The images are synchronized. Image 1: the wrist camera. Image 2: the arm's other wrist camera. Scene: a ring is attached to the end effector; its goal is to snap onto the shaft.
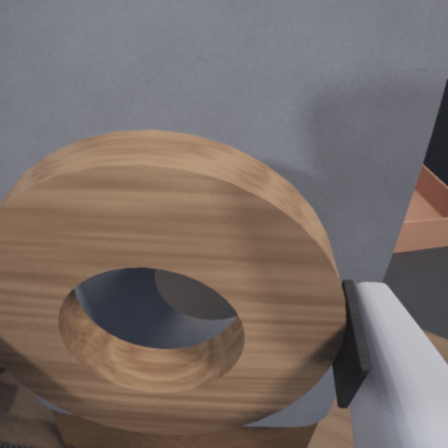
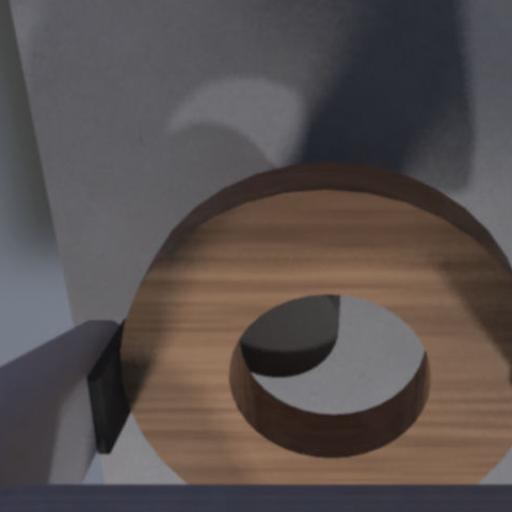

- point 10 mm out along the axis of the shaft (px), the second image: (268, 364)
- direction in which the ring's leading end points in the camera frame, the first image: [0.00, -0.65, 0.76]
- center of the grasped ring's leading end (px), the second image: (332, 340)
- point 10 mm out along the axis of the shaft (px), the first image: (211, 322)
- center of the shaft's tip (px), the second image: (275, 326)

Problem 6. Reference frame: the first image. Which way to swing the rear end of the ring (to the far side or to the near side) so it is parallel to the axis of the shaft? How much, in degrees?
0°
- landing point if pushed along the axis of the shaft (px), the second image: (333, 325)
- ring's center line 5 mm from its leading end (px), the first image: (153, 315)
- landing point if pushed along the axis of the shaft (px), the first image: (159, 277)
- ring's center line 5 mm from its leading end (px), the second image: (331, 360)
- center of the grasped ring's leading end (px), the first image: (157, 294)
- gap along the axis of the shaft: 4.0 mm
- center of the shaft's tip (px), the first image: (212, 280)
